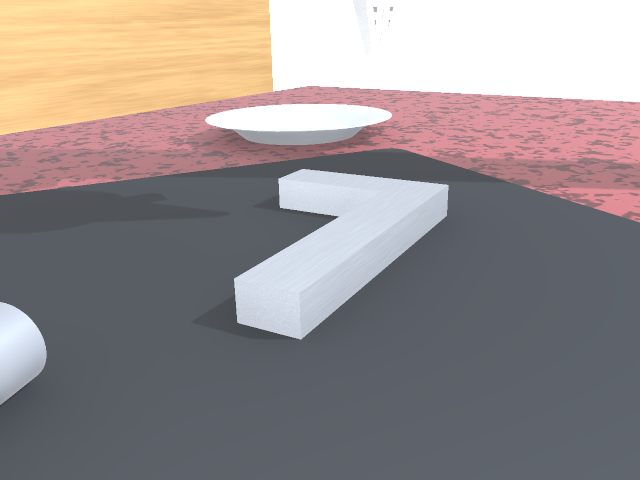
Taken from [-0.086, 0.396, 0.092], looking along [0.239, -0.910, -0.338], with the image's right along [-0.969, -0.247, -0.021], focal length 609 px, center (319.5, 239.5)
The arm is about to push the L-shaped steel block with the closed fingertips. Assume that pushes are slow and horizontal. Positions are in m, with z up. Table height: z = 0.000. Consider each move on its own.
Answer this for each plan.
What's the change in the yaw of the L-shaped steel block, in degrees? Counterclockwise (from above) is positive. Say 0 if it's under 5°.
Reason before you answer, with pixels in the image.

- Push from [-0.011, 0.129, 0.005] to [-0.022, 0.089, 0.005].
Center of mass: [355, 224]
Path: [310, 215] to [349, 194]
Looking along the push, its line passes 0.029 m left of the center of mass.
Pushing on the left turns it clockwise.
Answer: -13

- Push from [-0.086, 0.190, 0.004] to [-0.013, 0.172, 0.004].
Center of mass: [355, 224]
Path: [469, 279] to [288, 248]
Looking along the push, its line passes 0.030 m left of the center of mass.
Pushing on the left turns it clockwise.
Answer: -31

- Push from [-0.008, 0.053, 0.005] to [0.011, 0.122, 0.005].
Center of mass: [355, 224]
Path: [339, 177] to [271, 209]
Looking along the push, its line passes 0.052 m right of the center of mass.
Pushing on the right turns it counterclockwise.
Answer: 26

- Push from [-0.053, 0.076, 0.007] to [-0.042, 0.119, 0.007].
Center of mass: [355, 224]
Path: [411, 188] to [377, 209]
Looking along the push, its line passes 0.002 m right of the center of mass.
That leaves almost no lever to turn it.
Answer: 0

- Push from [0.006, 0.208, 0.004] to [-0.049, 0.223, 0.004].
Center of mass: [355, 224]
Path: [210, 279] to [347, 310]
Looking along the push, its line passes 0.071 m right of the center of mass.
Pushing on the right turns it counterclockwise.
Answer: 22
